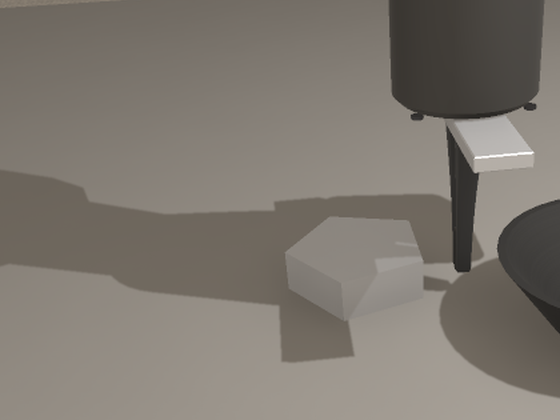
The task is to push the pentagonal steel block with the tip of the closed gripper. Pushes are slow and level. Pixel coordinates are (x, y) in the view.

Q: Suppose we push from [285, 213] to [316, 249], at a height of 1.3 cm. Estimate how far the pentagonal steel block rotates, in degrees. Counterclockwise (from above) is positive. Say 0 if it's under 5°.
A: 12
